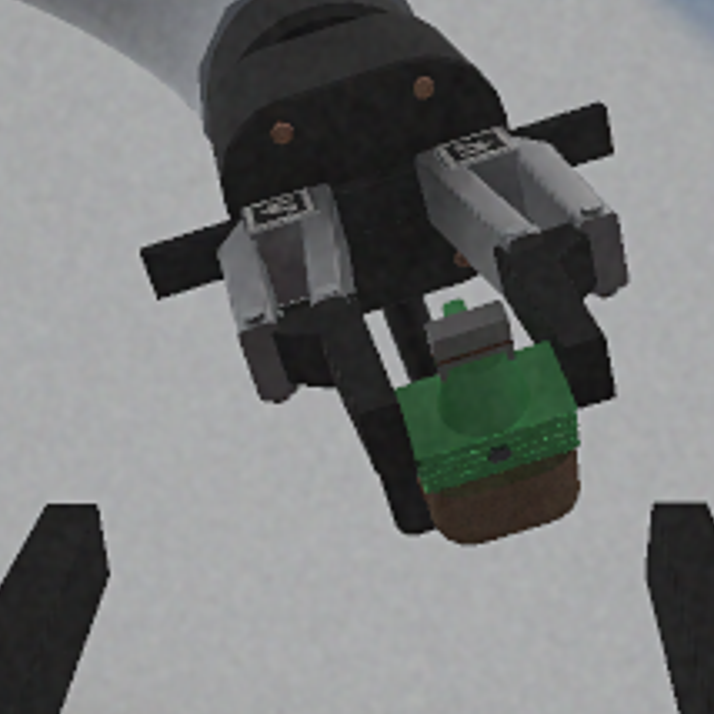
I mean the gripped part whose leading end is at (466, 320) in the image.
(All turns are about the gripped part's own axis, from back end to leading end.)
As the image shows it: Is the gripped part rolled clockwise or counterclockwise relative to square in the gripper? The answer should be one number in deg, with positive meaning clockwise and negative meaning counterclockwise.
2
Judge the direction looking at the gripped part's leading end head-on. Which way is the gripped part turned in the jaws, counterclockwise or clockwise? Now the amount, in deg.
Clockwise, 2°
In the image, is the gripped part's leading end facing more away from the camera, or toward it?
Toward
